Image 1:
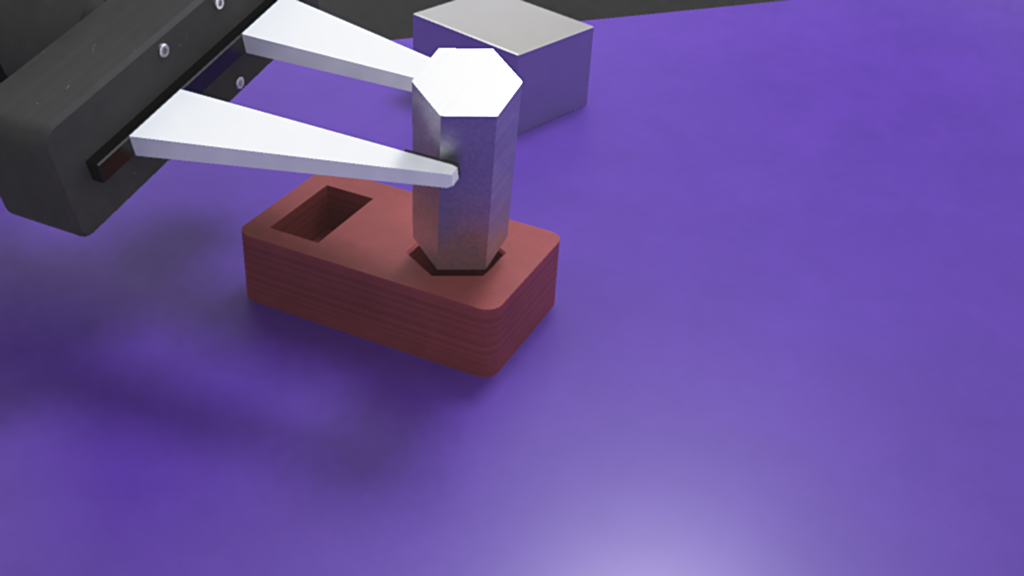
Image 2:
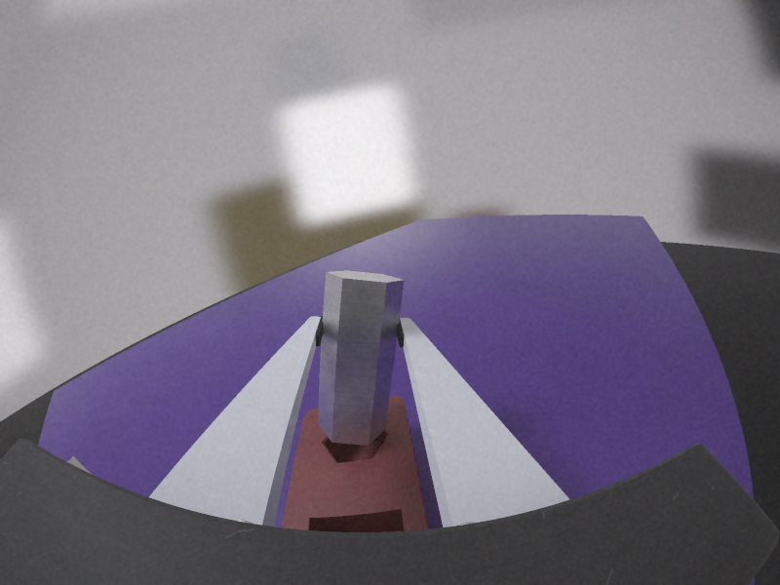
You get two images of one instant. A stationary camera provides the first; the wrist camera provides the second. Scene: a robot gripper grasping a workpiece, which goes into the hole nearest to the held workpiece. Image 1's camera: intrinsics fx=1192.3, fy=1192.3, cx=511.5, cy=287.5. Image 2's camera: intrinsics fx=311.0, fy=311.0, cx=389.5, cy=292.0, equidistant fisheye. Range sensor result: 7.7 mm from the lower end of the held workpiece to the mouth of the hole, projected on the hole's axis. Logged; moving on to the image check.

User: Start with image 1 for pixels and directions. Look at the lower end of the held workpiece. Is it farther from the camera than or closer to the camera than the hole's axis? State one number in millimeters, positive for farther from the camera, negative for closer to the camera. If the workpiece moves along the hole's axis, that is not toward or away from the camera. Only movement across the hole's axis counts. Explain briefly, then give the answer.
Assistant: Image 1: bottom at x=460, y=236, hole at x=456, y=252
Image 2: bottom at x=351, y=426, hole at x=355, y=438
Let g be the gap along the axis, d the offset away from image 1's camera, and s the offset to the right in image 1
s ≈ 1.4 mm
In image 1 it looks 6.1 mm out along the axis: 0.85 g + 0.52 d = 6.1
In image 2 it looks 0.4 mm across the axis (right is positive): -0.98 d - 0.2 s = 0.4
Solving: g = 7.6 mm, d = -0.7 mm
=> -0.7

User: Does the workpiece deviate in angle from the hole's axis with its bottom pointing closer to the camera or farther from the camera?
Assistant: farther

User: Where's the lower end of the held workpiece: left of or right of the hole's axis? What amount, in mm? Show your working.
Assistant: Bottom at x=460, y=236, hole at x=456, y=252
Gap along the axis ≈ 7.7 mm
Pushed straight in, it lands at x=459, y=253
Its miss has a component of 3.7 px right
Scale that way ≈ 2.57 px/mm
Offset = 3.7 / 2.57 = 1.4 mm
=> right, 1.4 mm

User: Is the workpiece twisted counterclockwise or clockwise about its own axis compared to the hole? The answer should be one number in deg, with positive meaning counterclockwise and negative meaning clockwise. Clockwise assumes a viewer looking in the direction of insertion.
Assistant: 0
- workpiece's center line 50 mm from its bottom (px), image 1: x=464, y=147
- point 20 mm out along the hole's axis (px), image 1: x=457, y=207
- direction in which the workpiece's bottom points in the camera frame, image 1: [-0.06, 0.59, 0.80]
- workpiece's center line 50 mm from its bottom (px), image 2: x=358, y=341
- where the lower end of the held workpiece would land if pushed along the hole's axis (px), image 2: x=355, y=436

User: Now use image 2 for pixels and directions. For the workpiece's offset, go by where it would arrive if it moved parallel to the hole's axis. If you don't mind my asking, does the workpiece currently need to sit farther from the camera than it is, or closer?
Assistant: closer

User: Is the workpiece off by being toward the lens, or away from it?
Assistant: Away from the lens, 1.6 mm.
